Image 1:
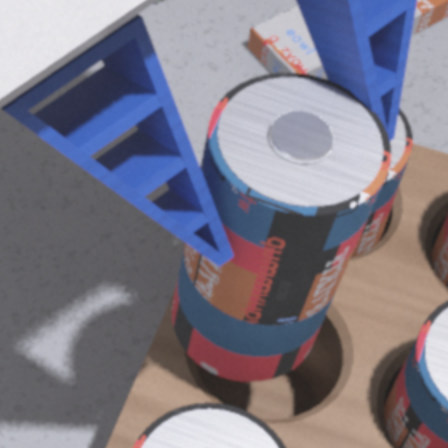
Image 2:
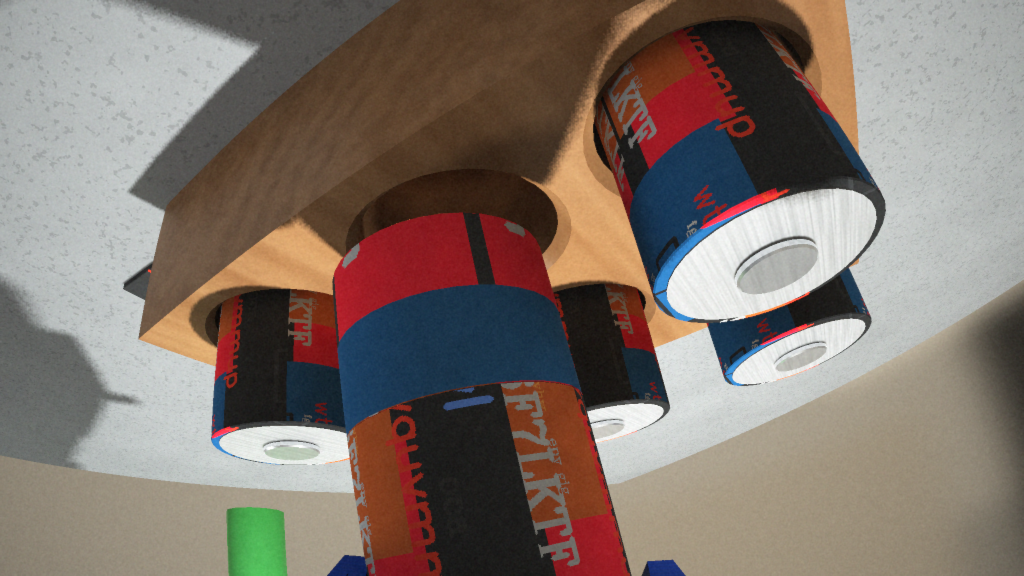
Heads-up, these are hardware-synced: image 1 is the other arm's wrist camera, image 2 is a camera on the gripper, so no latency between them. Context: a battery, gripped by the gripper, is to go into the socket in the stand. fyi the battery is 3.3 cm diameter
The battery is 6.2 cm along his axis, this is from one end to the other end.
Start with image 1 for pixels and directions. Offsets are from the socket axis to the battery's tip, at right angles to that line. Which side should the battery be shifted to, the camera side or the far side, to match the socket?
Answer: The camera side, 1 mm.

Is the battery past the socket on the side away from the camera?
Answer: Yes

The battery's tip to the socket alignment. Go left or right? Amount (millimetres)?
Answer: Right, 7 mm

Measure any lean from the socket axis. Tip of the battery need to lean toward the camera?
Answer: No

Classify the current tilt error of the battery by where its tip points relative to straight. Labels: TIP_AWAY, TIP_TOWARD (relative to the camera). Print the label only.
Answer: TIP_TOWARD

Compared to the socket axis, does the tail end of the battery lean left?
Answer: No

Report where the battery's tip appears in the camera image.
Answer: [243, 318]

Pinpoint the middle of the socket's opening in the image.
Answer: [268, 346]

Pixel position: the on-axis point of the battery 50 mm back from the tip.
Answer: [288, 178]

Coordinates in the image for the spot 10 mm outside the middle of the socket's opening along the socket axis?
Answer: [273, 325]

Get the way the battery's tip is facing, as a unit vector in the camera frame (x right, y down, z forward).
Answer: [-0.07, 0.50, 0.86]

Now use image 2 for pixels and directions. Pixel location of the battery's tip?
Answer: [437, 276]

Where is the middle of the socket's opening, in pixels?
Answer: [459, 246]

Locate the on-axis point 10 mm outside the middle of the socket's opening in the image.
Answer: [465, 296]

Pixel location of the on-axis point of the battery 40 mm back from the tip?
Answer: [489, 536]

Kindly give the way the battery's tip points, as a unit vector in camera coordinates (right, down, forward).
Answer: [-0.22, -0.86, 0.47]

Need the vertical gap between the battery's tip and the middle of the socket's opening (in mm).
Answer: 9 mm

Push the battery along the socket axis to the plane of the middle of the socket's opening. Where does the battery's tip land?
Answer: [433, 230]

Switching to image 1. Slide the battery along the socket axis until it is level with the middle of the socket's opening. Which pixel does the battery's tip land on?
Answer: [240, 338]

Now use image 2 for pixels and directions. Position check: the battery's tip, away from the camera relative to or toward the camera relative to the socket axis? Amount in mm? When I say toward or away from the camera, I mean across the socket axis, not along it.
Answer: Toward, 6 mm

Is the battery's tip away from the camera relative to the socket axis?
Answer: No
